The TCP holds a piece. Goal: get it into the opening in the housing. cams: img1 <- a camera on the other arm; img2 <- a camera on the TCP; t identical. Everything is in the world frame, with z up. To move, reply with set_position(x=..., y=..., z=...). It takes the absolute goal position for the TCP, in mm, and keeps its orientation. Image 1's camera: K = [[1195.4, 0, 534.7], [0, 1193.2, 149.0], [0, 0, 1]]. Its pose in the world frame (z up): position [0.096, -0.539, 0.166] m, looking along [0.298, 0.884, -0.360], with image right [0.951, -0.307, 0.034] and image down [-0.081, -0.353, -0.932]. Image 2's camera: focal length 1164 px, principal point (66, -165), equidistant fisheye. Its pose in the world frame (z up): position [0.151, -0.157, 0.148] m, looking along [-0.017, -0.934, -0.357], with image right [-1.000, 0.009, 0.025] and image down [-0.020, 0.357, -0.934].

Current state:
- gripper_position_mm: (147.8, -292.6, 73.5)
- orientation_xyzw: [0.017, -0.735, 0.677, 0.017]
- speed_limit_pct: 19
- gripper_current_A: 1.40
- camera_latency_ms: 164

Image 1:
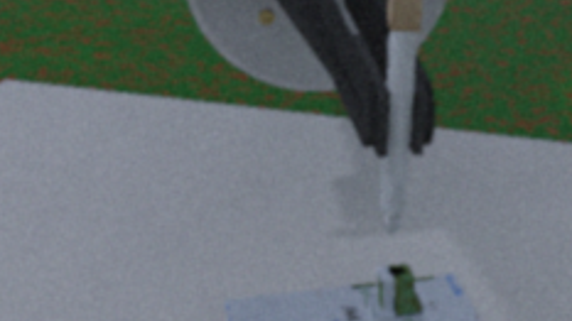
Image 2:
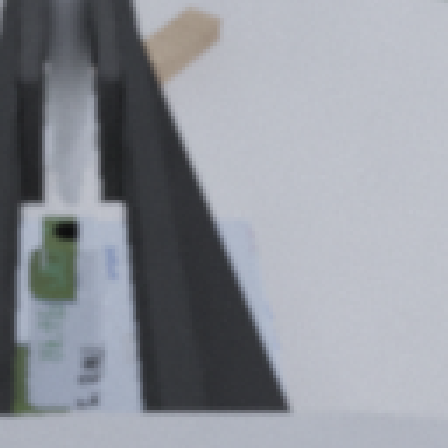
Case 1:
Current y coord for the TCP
-292.6
